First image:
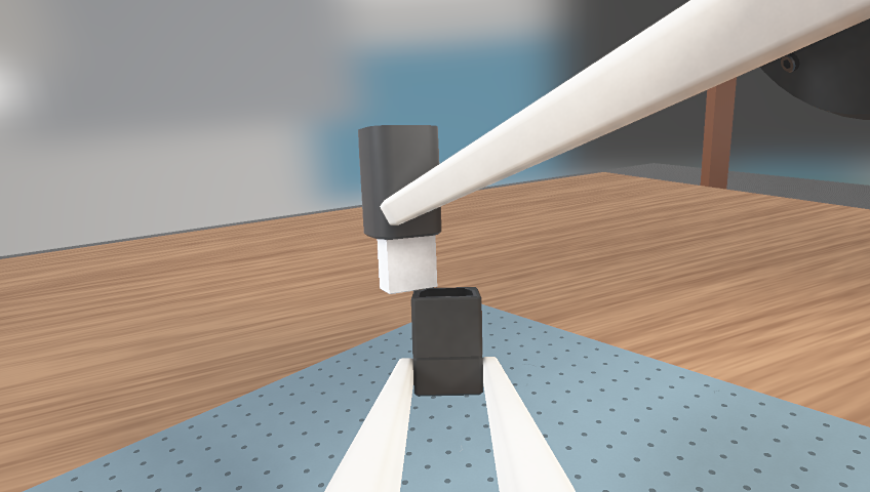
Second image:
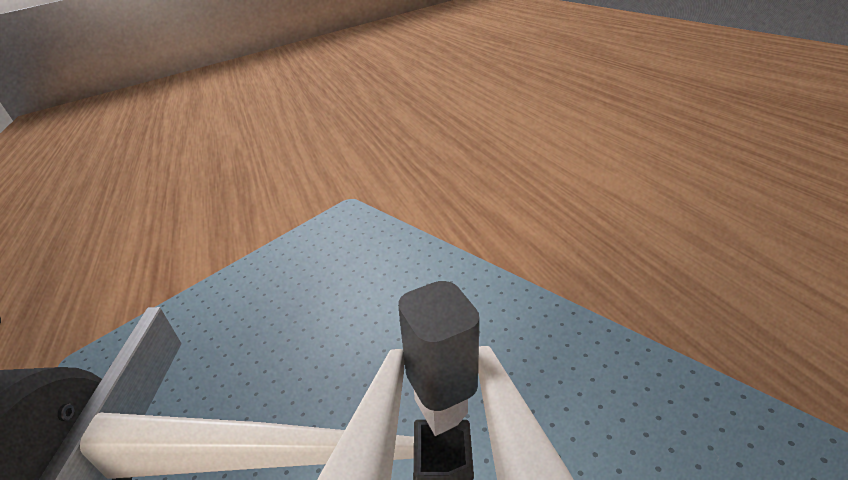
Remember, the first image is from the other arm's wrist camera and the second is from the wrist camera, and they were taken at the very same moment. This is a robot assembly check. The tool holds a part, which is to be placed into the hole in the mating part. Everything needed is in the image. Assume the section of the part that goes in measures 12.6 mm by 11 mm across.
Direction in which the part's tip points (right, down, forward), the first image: [0.04, 0.99, 0.16]
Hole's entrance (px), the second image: (442, 447)
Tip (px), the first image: (405, 286)

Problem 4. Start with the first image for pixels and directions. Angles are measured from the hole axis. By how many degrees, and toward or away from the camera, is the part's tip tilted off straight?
3.6 degrees, away from the camera.

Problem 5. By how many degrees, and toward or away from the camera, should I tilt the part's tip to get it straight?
3.6 degrees, toward the camera.

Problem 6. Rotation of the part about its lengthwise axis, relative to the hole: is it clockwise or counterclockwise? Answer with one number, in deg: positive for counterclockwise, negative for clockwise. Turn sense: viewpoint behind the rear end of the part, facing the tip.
26.1

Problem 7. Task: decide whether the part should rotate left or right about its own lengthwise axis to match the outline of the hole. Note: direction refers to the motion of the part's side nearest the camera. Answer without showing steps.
Left
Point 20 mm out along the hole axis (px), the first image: (443, 212)
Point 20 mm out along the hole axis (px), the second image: (446, 402)
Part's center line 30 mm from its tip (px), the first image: (399, 165)
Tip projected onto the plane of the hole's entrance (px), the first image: (405, 293)
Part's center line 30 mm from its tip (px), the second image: (439, 335)
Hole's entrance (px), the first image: (445, 292)

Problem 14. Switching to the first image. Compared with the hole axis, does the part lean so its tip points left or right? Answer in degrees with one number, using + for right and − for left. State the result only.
0.7

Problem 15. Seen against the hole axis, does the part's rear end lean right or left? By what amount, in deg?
Left, 0.7°
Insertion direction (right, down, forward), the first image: [0.03, 1.00, 0.09]
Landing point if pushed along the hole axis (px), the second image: (442, 412)
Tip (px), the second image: (442, 409)
